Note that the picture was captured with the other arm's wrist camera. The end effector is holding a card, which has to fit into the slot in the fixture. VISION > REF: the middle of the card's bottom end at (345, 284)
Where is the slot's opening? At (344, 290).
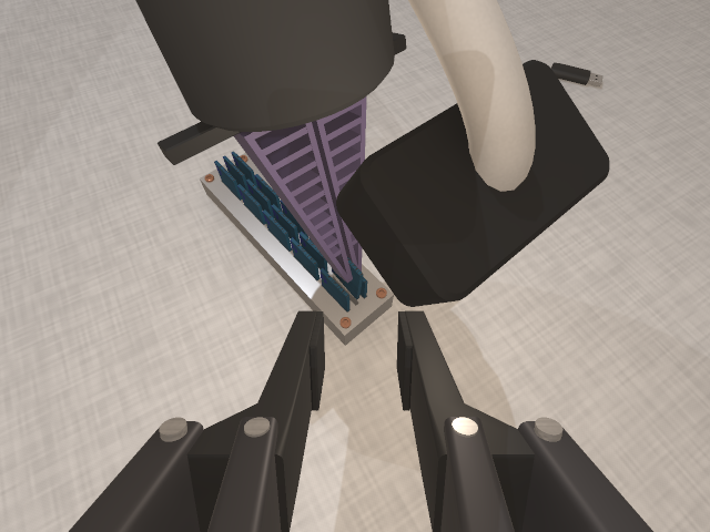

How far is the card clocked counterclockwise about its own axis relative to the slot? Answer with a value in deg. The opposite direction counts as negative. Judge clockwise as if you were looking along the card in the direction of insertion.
-2

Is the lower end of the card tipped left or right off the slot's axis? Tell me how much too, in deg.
3 degrees left

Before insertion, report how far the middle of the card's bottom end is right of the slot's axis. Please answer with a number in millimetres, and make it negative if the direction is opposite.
0.8
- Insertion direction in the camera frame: [-0.01, 0.52, 0.86]
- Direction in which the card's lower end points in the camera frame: [-0.07, 0.47, 0.88]
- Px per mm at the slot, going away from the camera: 1.4
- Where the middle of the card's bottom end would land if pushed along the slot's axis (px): (345, 291)
